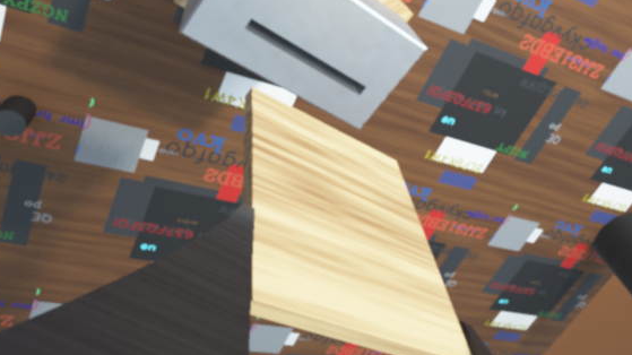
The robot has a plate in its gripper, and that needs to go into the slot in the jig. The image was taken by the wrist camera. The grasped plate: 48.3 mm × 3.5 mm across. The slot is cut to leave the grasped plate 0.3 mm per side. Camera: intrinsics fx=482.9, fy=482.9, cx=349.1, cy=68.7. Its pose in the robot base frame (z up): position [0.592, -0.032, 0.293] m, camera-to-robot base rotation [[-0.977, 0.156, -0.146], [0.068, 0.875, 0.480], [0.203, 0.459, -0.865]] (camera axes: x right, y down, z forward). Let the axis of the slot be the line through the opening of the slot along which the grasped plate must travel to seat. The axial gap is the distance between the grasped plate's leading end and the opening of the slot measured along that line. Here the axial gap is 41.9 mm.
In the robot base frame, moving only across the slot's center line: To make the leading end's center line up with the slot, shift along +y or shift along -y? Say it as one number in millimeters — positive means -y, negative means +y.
+0.6
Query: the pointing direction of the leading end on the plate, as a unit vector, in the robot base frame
[-0.03, -0.04, -1.00]
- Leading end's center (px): (325, 130)
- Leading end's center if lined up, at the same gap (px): (329, 128)
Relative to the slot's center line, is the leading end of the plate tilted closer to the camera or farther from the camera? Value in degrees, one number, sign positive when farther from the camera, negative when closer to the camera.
-2
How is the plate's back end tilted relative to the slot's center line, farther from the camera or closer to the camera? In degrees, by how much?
Farther, 2 degrees
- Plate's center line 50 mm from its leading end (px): (361, 297)
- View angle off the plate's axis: 38 degrees
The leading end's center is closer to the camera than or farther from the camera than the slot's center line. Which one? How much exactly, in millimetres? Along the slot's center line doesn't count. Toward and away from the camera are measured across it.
Farther, 0.5 mm
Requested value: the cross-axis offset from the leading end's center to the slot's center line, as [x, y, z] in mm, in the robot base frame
[-1.0, -0.6, 0.0]
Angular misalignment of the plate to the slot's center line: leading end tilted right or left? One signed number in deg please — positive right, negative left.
+2
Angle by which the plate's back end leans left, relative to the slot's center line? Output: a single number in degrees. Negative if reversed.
+2
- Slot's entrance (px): (309, 59)
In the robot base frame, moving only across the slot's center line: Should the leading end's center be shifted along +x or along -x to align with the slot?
-x
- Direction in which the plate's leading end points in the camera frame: [-0.17, -0.50, 0.85]
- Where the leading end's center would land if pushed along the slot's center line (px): (306, 61)
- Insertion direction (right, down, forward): [-0.20, -0.46, 0.87]
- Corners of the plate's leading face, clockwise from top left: (252, 85), (395, 160), (388, 168), (244, 96)
